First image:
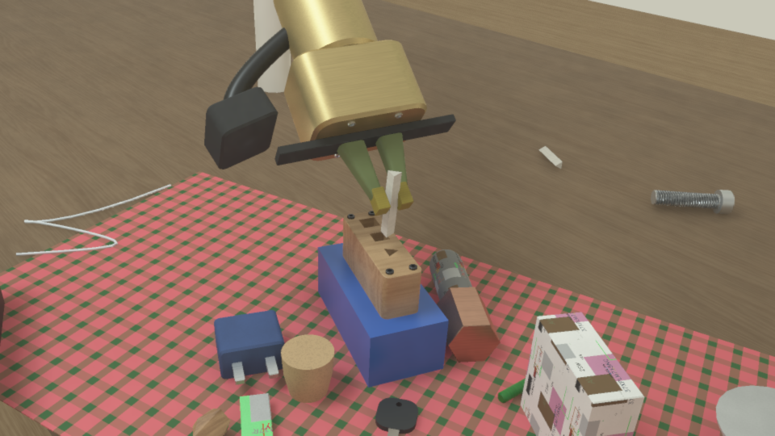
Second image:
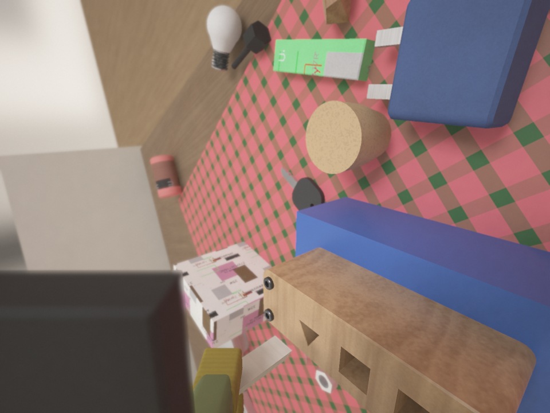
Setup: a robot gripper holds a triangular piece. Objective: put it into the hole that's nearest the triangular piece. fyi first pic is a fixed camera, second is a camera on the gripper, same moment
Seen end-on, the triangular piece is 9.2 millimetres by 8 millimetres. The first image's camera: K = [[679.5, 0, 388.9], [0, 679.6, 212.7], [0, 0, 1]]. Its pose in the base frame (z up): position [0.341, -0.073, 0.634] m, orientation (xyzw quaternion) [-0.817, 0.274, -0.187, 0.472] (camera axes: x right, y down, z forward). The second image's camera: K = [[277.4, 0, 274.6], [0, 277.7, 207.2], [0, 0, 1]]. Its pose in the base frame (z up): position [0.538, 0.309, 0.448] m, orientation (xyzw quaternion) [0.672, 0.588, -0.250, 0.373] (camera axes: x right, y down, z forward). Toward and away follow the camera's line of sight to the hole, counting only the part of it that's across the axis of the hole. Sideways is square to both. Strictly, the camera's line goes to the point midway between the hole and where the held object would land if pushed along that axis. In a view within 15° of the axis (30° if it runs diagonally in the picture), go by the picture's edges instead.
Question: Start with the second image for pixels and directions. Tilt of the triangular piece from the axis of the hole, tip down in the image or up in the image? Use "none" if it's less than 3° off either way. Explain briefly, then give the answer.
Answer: Tip at (283, 348)
10 mm back along its center line: (260, 365)
If it were straight, that would be at (260, 364)
The difference has a component of 0.9 px down in the image
At about 3.35 px/mm, that's 0.9 / 3.35 = 0.3 mm
Its back end leans asin(0.3 / 10) = 2° that way, so its tip points up in the image
Final answer: none
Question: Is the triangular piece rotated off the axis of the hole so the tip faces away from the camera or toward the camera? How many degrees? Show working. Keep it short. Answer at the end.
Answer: Tip at (283, 348)
10 mm back along its center line: (260, 365)
If it were straight, that would be at (260, 364)
The difference has a component of 0.7 px away from the camera
At about 1.22 px/mm, that's 0.7 / 1.22 = 0.6 mm
Its back end leans asin(0.6 / 10) = 3° that way, so its tip points toward the camera
Final answer: Toward, 3°
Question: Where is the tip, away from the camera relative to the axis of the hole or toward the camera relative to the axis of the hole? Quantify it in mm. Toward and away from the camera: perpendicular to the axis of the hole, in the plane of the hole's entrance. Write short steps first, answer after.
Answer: The second image: tip at (283, 348), hole at (308, 333)
The first image: tip at (387, 233), hole at (390, 251)
Let g be the gap along the axis, d the offset away from the second image's camera, and s the offset downward in the second image
s ≈ -0.4 mm
In the second image it looks 10.0 mm out along the axis: 0.84 g + 0.54 d = 10.0
In the first image it looks -3.1 mm across the axis (right is positive): 0.98 d + 0.21 s = -3.1
Solving: g = 13.9 mm, d = -3.1 mm
Final answer: Toward, 3.1 mm
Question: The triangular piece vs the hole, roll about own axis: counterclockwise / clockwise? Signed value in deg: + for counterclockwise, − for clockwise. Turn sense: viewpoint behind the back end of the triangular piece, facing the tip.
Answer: 3
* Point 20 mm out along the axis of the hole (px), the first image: (392, 226)
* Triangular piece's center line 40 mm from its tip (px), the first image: (393, 181)
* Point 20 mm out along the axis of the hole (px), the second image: (267, 361)
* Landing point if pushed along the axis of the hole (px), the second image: (311, 330)
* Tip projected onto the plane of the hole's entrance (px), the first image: (386, 250)
